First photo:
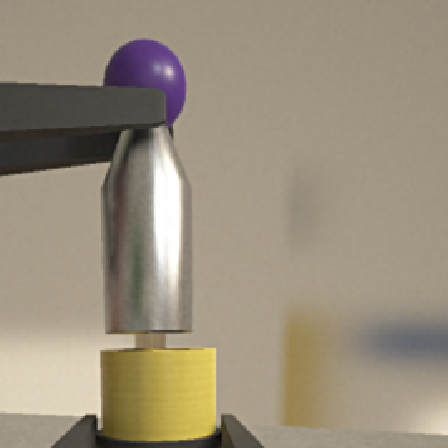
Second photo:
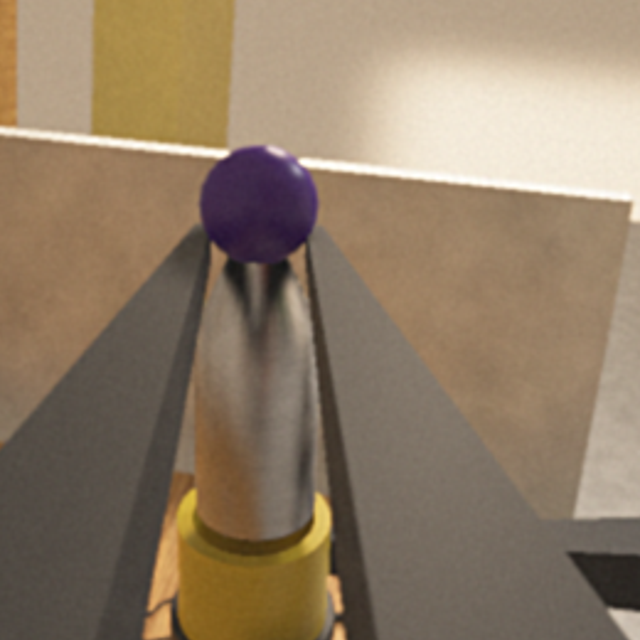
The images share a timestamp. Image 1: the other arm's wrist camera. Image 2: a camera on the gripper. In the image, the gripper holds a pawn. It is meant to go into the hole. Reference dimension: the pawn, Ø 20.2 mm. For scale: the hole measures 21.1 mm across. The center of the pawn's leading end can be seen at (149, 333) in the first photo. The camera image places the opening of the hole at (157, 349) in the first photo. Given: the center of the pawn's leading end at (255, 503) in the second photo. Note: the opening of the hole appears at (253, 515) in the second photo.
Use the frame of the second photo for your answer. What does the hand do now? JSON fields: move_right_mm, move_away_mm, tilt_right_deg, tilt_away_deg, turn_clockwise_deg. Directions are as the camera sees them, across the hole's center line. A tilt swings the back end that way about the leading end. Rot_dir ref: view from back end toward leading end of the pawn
{"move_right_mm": -0.3, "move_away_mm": 1.8, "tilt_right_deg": 0, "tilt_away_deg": 0, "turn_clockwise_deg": 0}
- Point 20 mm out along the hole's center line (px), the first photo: (156, 258)
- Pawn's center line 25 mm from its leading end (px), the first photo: (147, 218)
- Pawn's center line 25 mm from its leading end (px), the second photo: (256, 367)
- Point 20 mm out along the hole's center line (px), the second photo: (255, 410)
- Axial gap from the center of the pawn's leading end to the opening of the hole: 3.6 mm
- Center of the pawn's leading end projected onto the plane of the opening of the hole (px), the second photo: (255, 521)
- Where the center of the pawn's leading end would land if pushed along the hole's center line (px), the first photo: (149, 349)
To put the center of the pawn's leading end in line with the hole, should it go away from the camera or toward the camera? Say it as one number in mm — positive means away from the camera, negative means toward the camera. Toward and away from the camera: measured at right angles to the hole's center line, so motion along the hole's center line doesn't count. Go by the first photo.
0.1
